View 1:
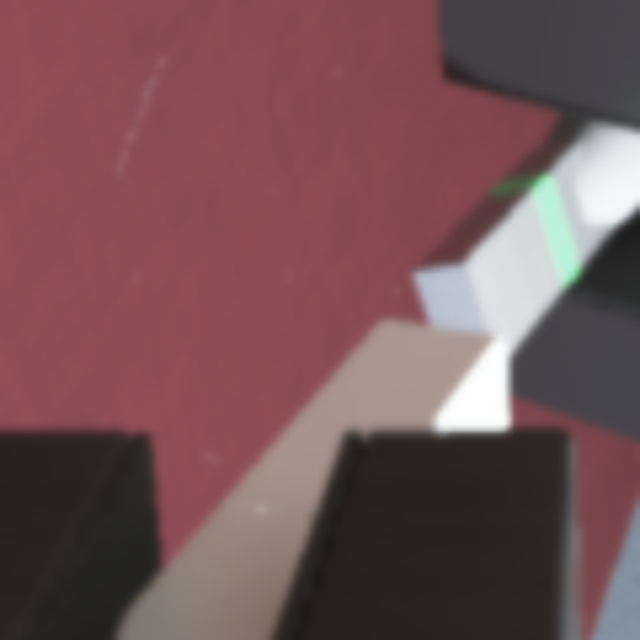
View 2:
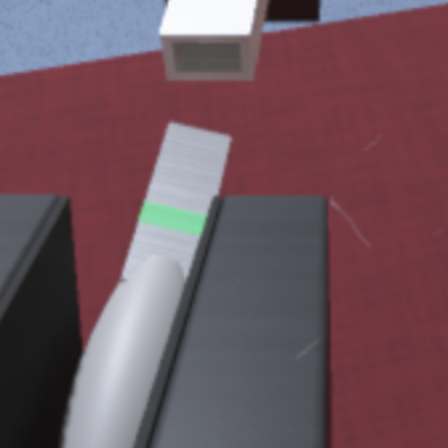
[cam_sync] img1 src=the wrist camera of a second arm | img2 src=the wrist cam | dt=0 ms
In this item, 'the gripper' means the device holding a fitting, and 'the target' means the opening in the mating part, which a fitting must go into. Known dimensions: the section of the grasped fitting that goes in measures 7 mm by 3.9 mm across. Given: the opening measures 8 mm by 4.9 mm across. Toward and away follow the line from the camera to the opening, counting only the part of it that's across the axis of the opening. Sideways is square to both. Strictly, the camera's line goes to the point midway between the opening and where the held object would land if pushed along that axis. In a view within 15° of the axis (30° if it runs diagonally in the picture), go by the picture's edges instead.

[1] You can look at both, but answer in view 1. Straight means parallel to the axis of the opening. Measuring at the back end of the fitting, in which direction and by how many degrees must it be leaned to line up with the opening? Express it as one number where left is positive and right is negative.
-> +2°

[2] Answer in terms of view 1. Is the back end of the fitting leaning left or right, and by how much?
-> Right, 2°

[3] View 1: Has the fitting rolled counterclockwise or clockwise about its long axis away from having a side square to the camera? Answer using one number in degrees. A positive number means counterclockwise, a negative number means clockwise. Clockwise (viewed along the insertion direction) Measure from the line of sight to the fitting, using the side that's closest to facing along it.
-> 34

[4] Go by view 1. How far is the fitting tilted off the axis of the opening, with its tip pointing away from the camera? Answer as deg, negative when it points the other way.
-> -1

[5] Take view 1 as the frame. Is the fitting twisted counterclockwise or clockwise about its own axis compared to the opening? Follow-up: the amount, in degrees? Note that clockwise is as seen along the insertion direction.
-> Clockwise, 17°

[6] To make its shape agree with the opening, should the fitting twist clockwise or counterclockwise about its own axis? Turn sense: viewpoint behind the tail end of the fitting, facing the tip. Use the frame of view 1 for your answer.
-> Counterclockwise

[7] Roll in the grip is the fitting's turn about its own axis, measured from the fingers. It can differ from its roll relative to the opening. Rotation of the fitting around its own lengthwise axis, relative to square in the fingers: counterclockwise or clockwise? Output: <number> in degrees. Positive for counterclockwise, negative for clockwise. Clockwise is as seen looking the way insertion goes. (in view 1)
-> -17
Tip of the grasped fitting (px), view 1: [455, 318]
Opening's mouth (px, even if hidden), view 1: [445, 409]
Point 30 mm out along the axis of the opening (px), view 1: [612, 186]
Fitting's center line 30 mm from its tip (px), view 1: [618, 136]
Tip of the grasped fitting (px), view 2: [197, 140]
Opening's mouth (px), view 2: [207, 57]
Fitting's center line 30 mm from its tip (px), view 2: [127, 397]
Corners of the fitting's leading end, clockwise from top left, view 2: [169, 121], [231, 136], [224, 159], [163, 145]
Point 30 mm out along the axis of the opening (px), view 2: [155, 279]
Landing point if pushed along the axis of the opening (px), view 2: [211, 79]
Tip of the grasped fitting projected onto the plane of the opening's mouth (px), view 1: [390, 400]

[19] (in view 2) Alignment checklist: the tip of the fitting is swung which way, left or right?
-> right

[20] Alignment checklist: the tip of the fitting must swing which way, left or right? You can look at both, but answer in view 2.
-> left
